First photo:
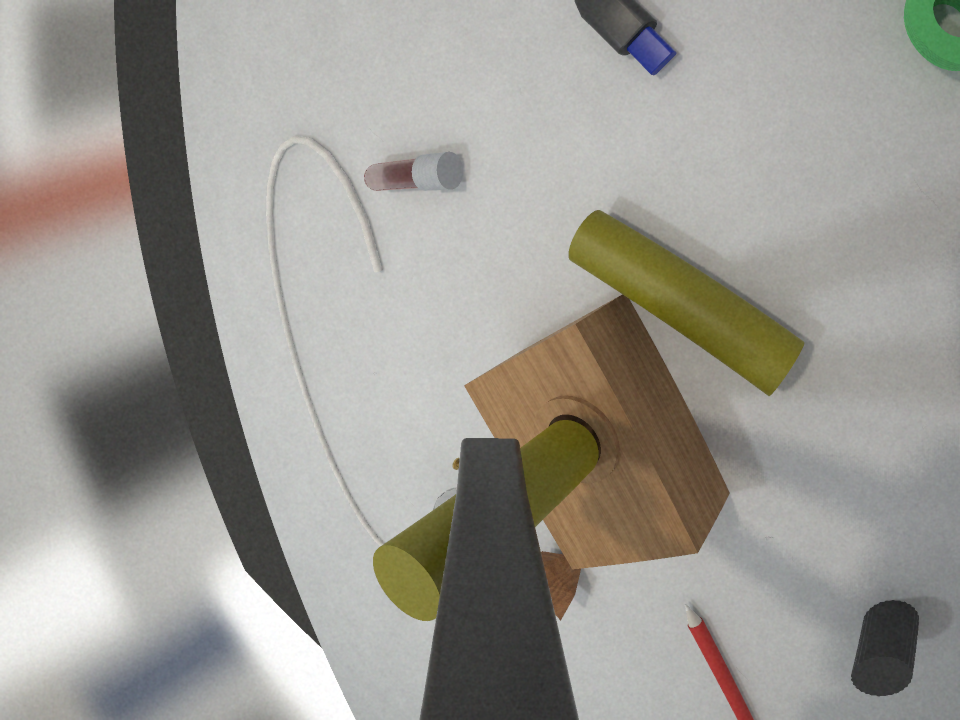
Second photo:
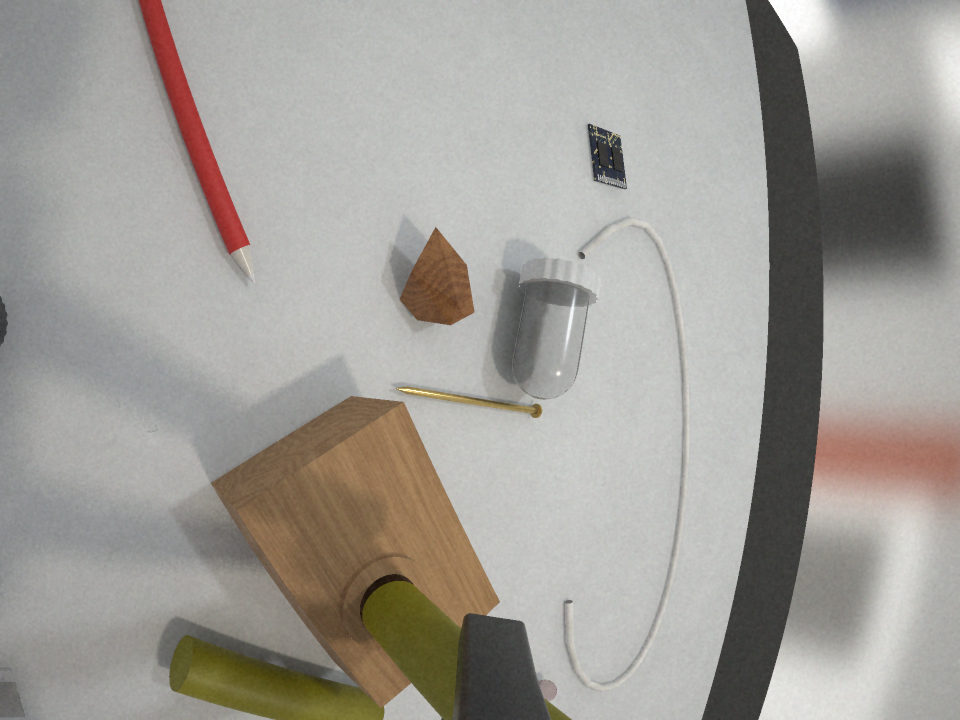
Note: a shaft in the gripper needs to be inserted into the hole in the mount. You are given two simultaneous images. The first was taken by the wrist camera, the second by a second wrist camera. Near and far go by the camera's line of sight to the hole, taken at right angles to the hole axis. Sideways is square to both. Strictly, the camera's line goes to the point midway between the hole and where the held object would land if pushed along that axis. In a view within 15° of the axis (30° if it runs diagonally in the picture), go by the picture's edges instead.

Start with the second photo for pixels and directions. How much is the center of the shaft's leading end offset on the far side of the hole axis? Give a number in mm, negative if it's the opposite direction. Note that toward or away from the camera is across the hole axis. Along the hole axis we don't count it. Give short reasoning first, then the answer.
The second photo: tip at (392, 609), hole at (389, 604)
The first photo: tip at (570, 448), hole at (573, 442)
Let g be the gap along the axis, d the offset away from the second photo's camera, and s the offset downward in the second photo
s ≈ 0.6 mm
In the second photo it looks 1.7 mm out along the axis: 0.62 g + 0.79 d = 1.7
In the first photo it looks 0.9 mm across the axis (down is positive): -1.0 d = 0.9
Solving: g = 3.9 mm, d = -0.9 mm
Answer: -0.9
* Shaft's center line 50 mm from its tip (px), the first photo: (483, 522)
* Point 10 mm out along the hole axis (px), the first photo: (557, 457)
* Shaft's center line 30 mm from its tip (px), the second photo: (443, 662)
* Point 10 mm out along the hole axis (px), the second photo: (406, 616)
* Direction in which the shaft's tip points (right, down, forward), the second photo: [-0.56, -0.11, 0.82]
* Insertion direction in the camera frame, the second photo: [-0.64, 0.01, 0.77]
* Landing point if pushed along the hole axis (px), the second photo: (386, 605)
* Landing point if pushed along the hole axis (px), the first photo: (576, 443)
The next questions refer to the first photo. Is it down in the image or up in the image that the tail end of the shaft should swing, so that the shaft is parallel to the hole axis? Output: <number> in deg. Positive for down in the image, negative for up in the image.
+1
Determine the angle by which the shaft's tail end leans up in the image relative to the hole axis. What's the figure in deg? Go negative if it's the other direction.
+1
